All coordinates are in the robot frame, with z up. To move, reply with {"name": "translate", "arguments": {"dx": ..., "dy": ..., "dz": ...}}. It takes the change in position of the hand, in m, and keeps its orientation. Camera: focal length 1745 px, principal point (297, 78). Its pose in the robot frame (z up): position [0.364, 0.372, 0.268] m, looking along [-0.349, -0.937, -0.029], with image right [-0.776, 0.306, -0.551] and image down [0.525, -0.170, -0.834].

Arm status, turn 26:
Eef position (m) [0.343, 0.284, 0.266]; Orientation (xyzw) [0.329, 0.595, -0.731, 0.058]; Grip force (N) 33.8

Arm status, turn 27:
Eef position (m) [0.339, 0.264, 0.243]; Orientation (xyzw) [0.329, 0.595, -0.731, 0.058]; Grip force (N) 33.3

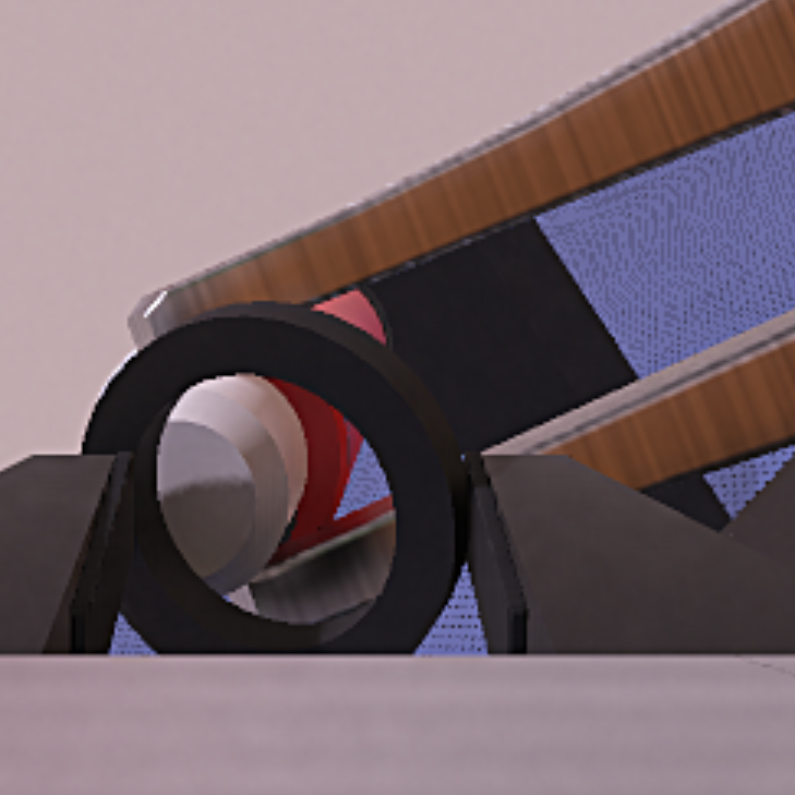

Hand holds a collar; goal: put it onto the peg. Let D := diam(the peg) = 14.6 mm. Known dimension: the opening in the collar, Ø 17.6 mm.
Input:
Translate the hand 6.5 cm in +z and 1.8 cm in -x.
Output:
{"name": "translate", "arguments": {"dx": -0.018, "dy": 0.000, "dz": 0.065}}

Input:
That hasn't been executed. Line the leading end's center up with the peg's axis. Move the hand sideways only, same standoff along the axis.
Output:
{"name": "translate", "arguments": {"dx": 0.006, "dy": -0.003, "dz": 0.003}}
